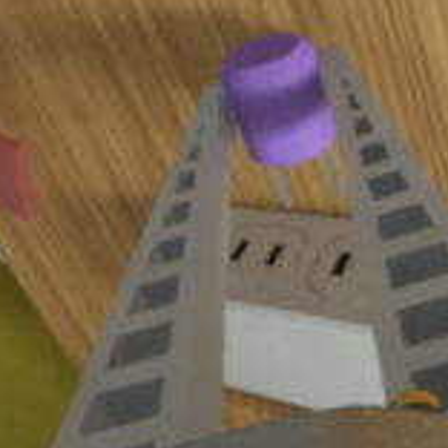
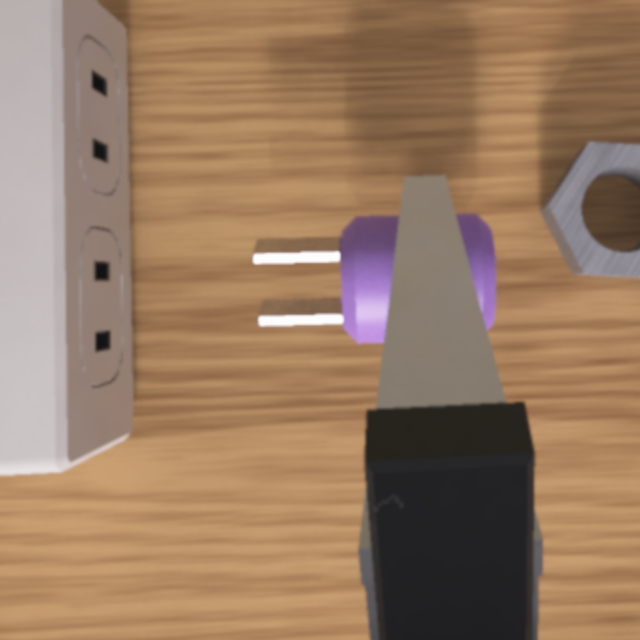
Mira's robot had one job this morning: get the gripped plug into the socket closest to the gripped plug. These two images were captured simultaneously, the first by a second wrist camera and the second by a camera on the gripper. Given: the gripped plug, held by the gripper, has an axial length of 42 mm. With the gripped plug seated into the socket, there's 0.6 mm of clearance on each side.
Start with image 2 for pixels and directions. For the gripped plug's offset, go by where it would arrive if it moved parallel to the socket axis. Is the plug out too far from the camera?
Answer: No
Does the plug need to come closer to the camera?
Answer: No.
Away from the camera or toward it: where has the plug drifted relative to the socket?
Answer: Toward it
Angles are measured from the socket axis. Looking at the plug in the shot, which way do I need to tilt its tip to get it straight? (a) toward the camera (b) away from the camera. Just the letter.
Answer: b
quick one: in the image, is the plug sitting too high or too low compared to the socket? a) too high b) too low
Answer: a
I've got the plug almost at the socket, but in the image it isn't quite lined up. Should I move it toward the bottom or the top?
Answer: bottom
